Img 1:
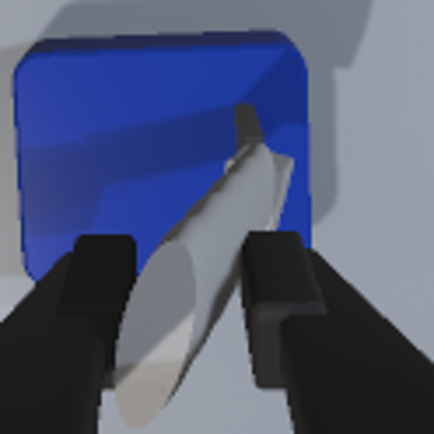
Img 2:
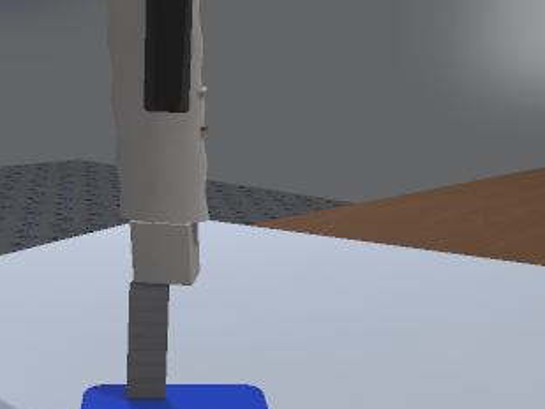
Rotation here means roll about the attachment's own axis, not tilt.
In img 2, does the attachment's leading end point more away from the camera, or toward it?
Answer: away
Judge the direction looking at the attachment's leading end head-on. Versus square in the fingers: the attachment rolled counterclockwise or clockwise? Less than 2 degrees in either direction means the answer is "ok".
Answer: counterclockwise
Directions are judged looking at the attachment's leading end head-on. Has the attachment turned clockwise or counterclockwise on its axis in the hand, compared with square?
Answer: counterclockwise
